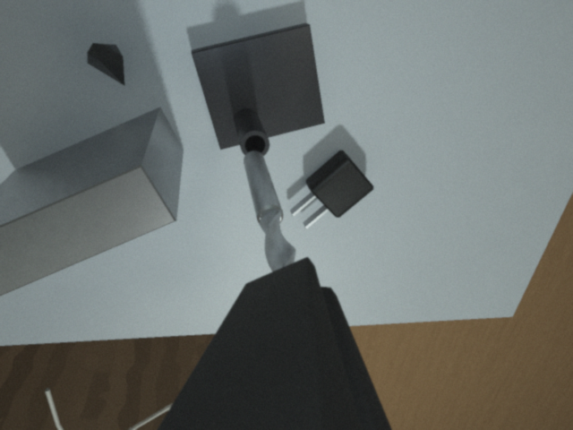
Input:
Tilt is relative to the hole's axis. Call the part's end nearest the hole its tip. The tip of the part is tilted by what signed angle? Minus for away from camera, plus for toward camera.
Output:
+2°
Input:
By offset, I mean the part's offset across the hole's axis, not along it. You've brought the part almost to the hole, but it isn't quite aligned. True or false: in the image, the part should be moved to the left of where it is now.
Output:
False
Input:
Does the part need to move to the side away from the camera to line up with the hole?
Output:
No
